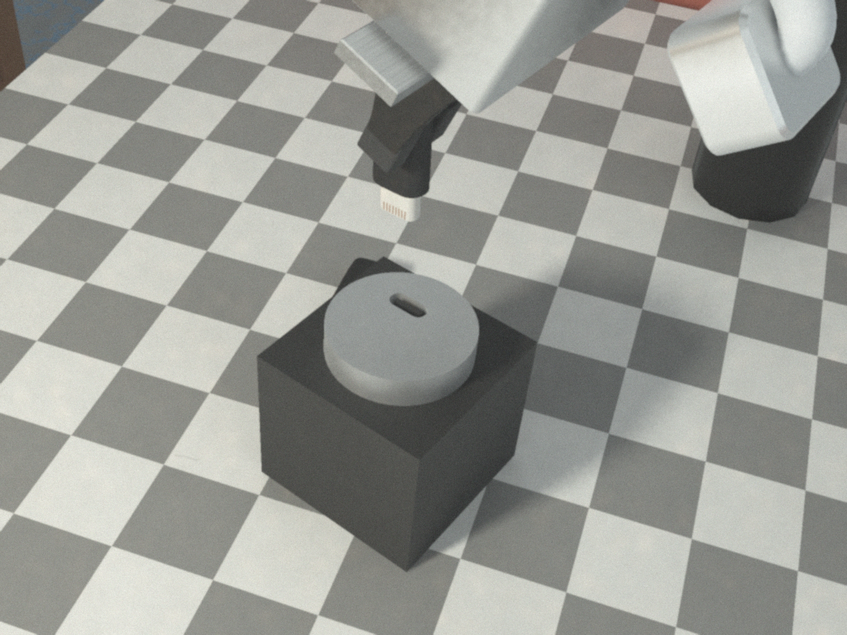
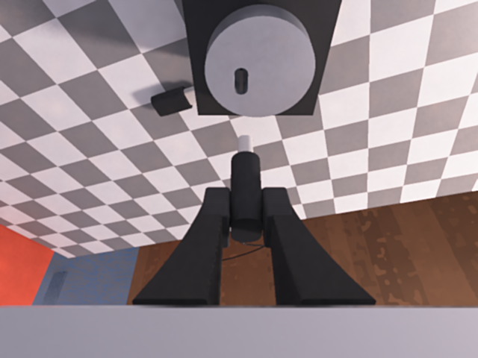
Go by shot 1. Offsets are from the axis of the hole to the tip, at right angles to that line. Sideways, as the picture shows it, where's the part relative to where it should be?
Too far left

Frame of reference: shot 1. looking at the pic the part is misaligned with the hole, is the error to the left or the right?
to the left

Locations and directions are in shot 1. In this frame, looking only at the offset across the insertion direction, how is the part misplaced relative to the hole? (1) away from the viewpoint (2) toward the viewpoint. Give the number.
1

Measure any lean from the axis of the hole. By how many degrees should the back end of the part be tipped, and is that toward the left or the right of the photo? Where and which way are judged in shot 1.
2°, toward the right.

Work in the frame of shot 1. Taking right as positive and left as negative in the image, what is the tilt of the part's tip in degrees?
2°
